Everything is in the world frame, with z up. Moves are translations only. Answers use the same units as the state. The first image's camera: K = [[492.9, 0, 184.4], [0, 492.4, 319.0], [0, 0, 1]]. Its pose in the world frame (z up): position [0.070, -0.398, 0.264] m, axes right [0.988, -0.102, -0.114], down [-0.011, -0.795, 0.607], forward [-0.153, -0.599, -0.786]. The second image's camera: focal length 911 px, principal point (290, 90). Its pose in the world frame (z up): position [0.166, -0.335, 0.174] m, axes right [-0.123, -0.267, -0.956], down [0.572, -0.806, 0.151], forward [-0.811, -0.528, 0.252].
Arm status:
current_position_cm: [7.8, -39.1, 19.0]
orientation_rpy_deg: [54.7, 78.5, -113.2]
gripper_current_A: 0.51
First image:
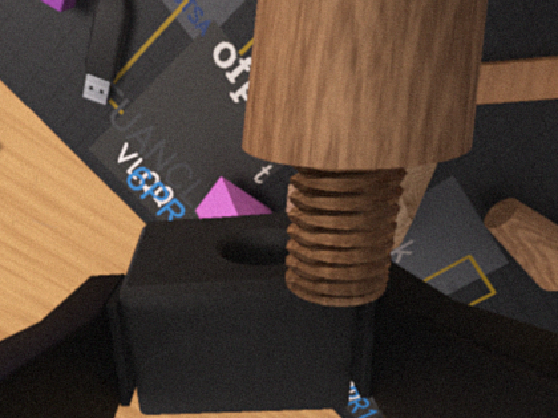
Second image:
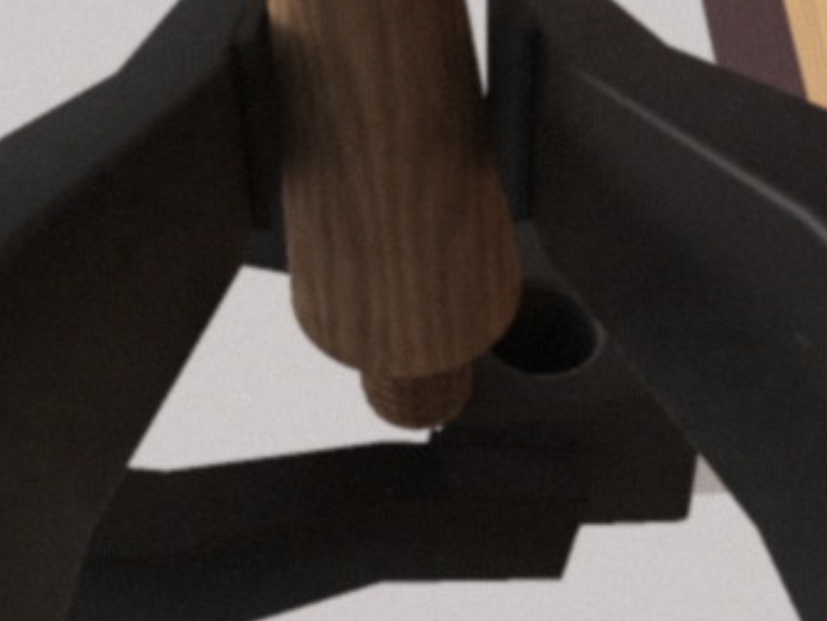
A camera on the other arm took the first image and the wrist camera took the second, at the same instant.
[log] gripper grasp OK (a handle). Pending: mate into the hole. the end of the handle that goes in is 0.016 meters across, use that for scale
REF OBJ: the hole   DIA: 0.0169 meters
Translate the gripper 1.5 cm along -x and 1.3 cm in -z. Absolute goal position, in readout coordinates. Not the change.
[6.3, -39.1, 17.7]
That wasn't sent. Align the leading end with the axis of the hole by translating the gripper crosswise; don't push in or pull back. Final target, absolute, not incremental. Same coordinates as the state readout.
[6.7, -39.3, 17.2]
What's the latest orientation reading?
[54.7, 78.5, -113.2]
